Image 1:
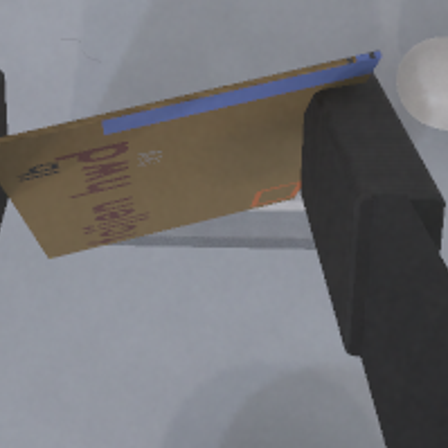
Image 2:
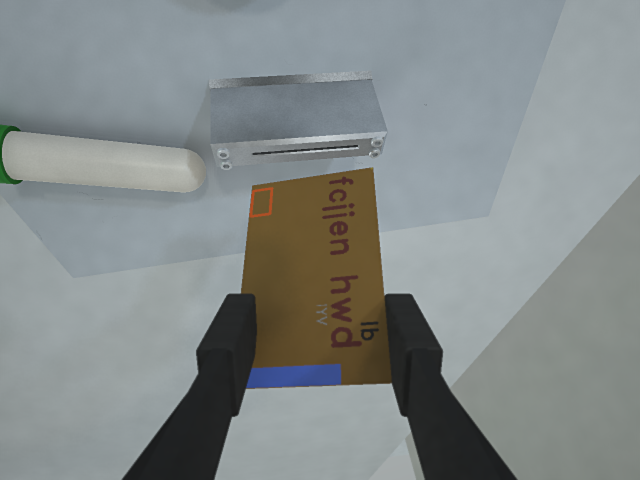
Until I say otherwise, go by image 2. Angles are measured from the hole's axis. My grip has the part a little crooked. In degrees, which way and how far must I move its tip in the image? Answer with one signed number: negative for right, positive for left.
8°
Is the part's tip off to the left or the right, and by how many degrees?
The right, 8°
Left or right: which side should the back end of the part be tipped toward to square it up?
Right
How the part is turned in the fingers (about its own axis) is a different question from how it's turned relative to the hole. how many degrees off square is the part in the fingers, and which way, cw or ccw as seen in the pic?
13° ccw
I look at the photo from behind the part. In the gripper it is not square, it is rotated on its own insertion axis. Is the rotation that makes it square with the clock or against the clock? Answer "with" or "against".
with
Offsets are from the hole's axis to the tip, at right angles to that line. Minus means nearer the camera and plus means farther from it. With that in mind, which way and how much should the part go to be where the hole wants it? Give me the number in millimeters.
+18 mm
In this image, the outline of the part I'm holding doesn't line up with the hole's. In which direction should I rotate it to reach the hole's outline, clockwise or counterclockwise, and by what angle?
Clockwise, 16°.
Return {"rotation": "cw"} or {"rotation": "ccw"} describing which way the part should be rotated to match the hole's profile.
{"rotation": "cw"}
